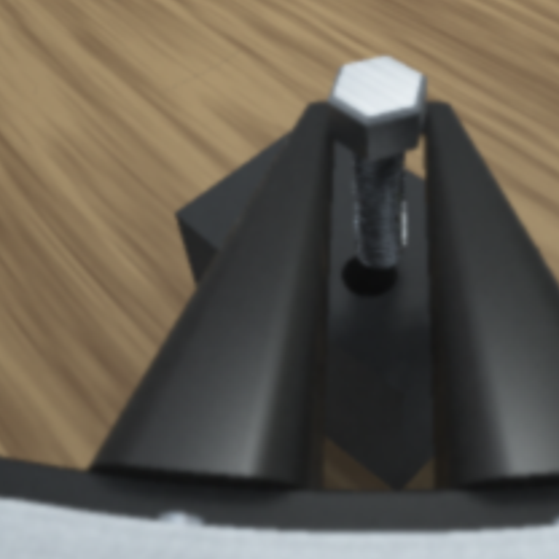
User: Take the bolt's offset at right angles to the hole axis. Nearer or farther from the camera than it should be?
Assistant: farther
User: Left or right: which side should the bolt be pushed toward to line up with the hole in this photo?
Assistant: left
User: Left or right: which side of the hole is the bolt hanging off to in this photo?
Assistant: right
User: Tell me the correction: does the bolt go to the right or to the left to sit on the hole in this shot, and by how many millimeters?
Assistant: To the left, 2 millimeters
